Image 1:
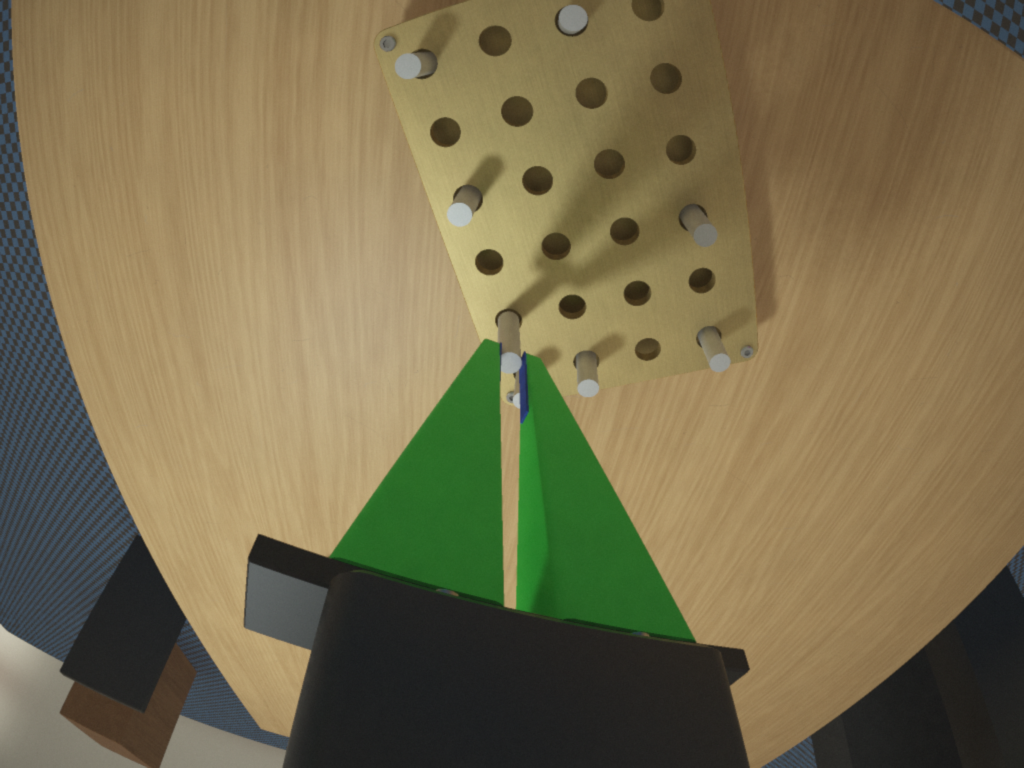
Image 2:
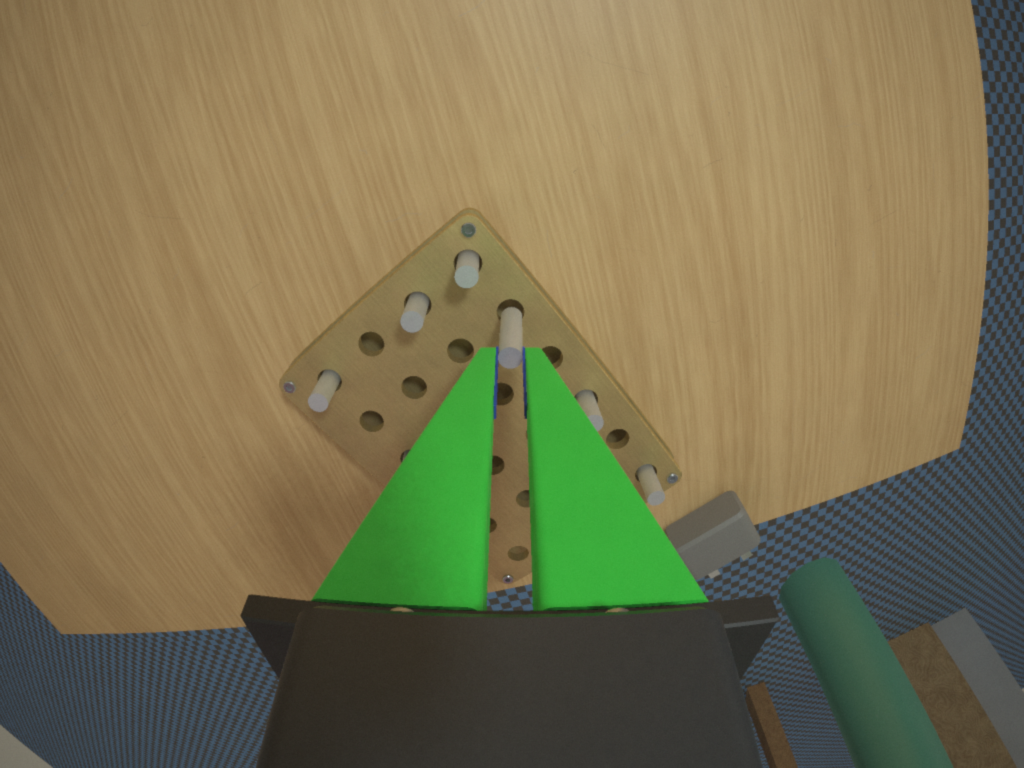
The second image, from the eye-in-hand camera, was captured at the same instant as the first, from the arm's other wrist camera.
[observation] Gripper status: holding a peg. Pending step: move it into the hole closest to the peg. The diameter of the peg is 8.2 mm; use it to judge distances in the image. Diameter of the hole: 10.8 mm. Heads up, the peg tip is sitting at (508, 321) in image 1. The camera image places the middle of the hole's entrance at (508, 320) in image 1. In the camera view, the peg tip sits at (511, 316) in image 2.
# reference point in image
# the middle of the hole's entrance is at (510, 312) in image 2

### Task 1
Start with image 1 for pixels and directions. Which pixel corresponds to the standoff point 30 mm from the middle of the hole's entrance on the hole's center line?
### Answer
(501, 362)
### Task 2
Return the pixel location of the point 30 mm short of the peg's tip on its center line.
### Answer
(509, 359)
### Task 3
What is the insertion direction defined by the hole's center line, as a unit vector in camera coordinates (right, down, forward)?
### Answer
[0.08, -0.58, 0.81]
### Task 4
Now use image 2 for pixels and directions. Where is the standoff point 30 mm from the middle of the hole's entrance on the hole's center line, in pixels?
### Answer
(514, 341)
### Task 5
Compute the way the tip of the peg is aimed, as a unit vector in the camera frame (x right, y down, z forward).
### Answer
[0.02, -0.53, 0.85]
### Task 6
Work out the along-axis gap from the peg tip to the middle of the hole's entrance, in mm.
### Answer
2.3 mm
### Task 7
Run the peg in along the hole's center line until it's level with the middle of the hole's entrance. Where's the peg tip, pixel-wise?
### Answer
(511, 314)
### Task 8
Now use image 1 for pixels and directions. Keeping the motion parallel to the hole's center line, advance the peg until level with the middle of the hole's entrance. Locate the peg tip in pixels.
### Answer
(508, 318)
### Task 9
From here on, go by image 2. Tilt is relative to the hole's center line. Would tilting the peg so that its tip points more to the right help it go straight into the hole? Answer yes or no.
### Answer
no
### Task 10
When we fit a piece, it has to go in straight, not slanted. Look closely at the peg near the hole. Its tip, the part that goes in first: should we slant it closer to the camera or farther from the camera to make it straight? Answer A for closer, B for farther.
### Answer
B
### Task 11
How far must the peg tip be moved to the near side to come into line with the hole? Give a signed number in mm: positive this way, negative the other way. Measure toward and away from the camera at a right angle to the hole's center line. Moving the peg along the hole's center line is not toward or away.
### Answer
1.1
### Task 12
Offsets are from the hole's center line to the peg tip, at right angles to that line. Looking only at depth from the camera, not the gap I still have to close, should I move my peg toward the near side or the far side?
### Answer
Toward the near side.
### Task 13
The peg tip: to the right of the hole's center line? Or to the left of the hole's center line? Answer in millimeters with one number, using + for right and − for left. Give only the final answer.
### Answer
0.2
